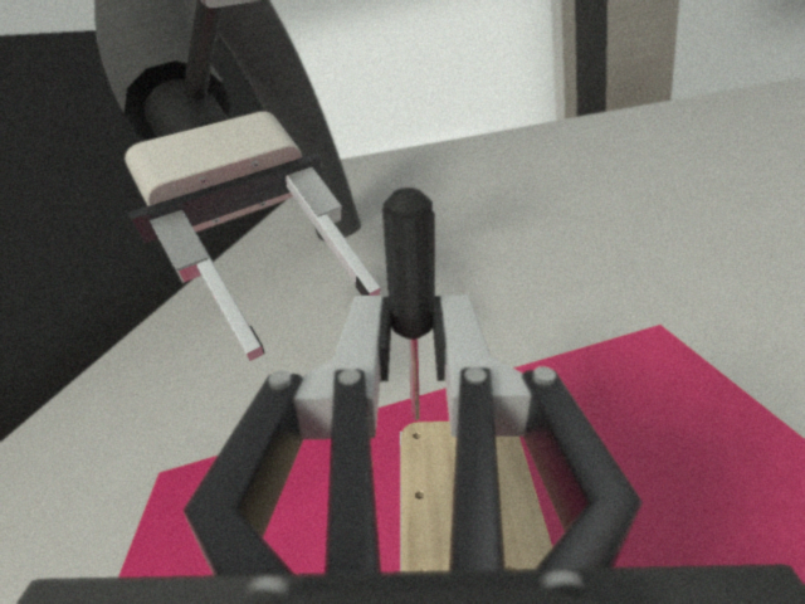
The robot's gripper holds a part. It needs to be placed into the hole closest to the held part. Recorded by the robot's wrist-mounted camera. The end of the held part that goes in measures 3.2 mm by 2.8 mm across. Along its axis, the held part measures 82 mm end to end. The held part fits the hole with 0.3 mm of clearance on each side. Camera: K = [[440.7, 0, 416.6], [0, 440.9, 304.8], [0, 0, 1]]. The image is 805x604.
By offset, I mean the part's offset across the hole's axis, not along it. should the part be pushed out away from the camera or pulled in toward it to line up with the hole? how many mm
pulled in toward the camera, 3.1 mm
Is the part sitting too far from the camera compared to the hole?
Yes
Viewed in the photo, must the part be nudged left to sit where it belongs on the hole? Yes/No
No
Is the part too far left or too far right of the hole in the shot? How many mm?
Left, 1.2 mm
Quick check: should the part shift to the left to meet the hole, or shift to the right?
It should shift to the right.
